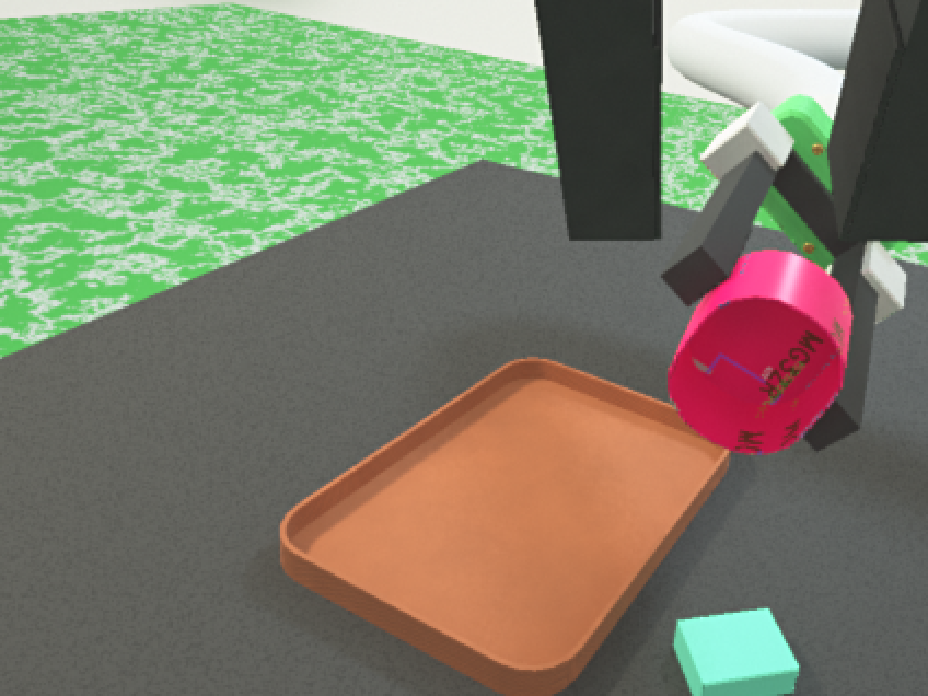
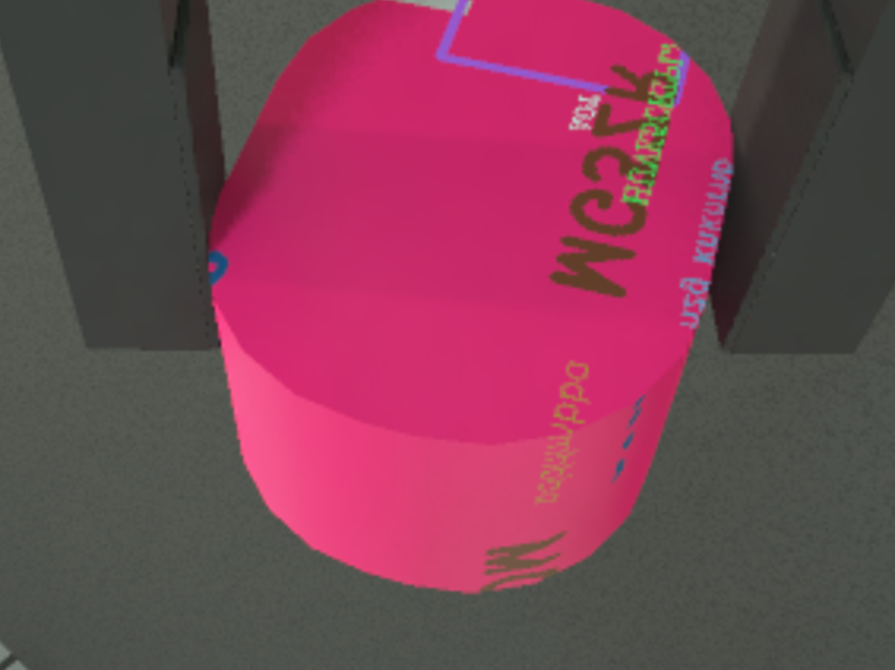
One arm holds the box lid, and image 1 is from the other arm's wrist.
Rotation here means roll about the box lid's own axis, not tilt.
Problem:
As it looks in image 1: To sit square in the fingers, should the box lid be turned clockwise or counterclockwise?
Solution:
Clockwise

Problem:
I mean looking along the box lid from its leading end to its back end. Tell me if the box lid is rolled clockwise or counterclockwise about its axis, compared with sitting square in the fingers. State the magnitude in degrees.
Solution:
Counterclockwise, 18°
